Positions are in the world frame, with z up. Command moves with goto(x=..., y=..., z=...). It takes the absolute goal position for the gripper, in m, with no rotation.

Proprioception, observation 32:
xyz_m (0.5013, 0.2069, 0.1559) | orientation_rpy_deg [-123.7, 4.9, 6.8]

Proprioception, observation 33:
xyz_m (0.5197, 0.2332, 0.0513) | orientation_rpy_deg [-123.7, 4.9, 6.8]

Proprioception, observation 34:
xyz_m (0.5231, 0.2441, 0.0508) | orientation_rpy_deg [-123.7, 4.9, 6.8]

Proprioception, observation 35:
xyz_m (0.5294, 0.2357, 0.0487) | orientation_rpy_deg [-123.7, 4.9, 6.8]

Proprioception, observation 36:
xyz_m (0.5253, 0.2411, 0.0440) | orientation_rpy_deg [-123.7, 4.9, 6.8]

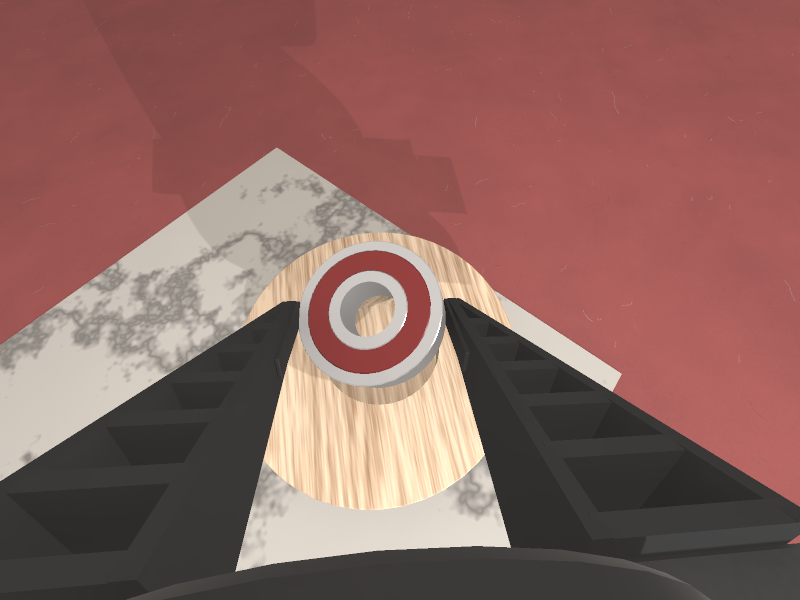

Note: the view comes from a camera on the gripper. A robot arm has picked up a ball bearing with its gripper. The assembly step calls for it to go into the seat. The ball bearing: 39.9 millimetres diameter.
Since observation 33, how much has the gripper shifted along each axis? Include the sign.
(0.0056, 0.0079, -0.0073)
